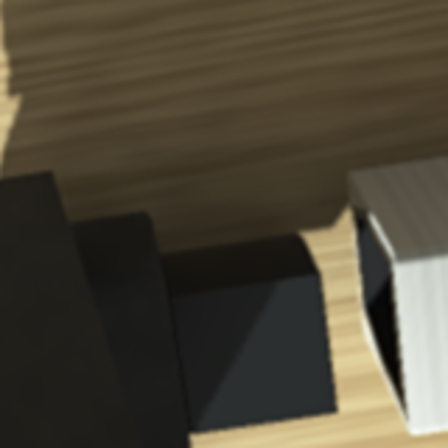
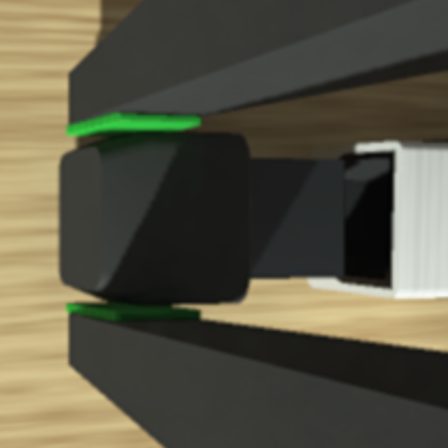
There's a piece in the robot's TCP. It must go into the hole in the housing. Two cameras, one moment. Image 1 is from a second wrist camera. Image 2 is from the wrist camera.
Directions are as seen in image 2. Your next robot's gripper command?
Twist the piece 2° clockwise, as seen from its rear end. Then push it straight in.
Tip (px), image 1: x=315, y=309
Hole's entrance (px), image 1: x=378, y=298
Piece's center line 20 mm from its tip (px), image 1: x=126, y=338
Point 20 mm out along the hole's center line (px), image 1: x=187, y=327
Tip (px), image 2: x=312, y=219
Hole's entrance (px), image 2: x=351, y=218
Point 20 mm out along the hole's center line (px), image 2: x=228, y=218
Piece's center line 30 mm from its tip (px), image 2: x=118, y=218
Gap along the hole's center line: 6.6 mm
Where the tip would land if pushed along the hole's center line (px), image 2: x=352, y=219
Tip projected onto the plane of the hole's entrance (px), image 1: x=378, y=299
